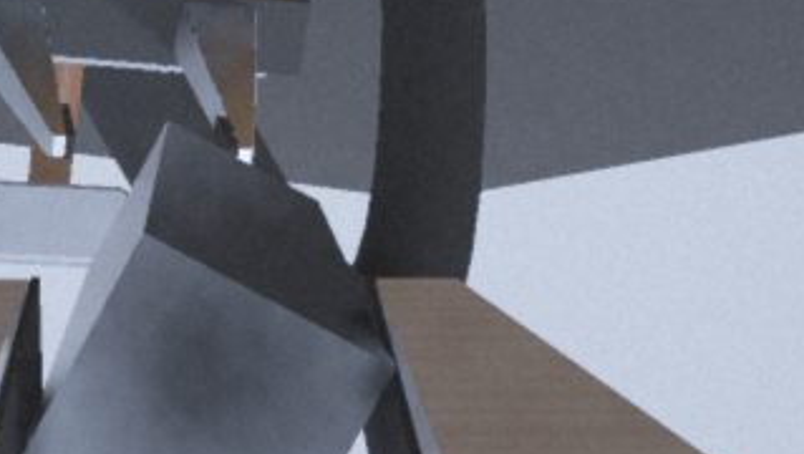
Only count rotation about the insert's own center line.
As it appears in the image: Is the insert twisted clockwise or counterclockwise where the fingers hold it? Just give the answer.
Clockwise
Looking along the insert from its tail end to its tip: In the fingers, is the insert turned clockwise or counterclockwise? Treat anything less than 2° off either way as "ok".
Clockwise
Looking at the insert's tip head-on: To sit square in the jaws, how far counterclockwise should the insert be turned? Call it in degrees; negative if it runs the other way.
-28
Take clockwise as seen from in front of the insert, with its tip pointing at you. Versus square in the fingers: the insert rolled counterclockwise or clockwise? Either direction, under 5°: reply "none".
Counterclockwise
